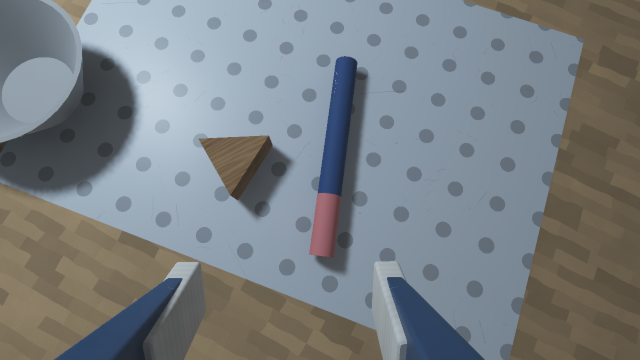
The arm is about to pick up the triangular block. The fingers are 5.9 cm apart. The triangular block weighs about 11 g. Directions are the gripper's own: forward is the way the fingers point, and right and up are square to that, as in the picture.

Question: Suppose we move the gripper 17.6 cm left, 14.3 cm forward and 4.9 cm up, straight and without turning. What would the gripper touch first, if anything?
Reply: The bowl

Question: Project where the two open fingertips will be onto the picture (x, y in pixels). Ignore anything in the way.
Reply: (6, 105) and (92, 105)
